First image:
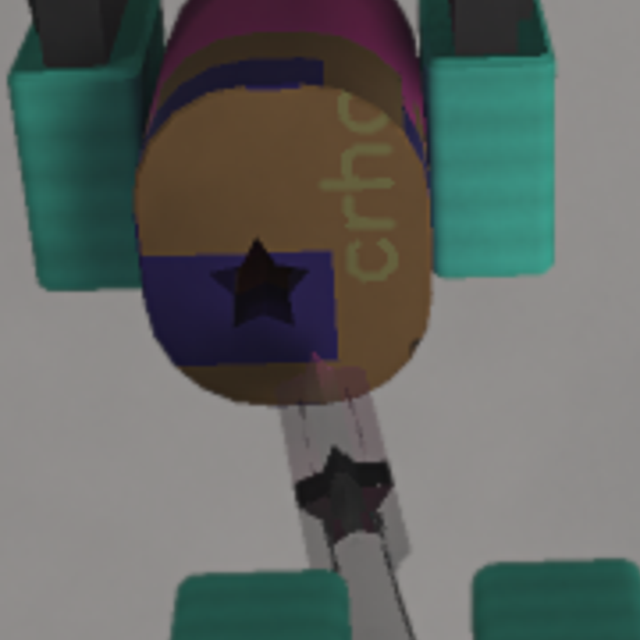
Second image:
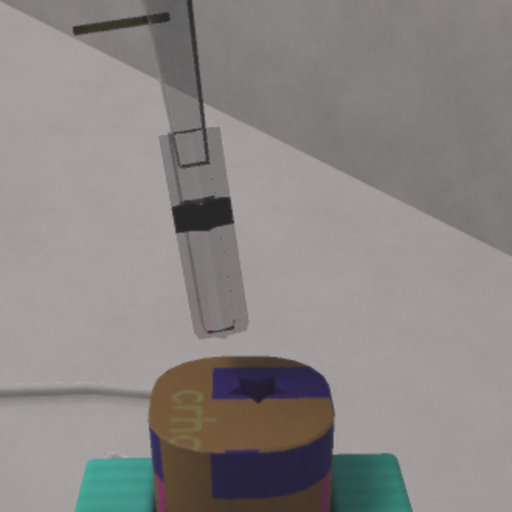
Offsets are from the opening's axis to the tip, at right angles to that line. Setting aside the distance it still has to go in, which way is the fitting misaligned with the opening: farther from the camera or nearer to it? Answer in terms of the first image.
Farther
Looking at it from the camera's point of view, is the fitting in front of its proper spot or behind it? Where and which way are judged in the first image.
behind
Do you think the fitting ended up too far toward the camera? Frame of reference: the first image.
No
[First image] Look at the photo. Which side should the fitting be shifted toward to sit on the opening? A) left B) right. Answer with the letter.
A
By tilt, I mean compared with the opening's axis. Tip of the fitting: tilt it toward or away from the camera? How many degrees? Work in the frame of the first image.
Away, 7°
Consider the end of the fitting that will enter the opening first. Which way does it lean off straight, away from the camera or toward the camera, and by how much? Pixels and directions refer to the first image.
Toward the camera, 7°
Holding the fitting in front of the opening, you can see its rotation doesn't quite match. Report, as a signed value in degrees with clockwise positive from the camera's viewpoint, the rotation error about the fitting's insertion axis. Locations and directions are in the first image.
-9 degrees
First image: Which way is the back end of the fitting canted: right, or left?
It's canted right.
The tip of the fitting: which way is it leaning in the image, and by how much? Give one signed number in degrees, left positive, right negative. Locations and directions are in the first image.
9°
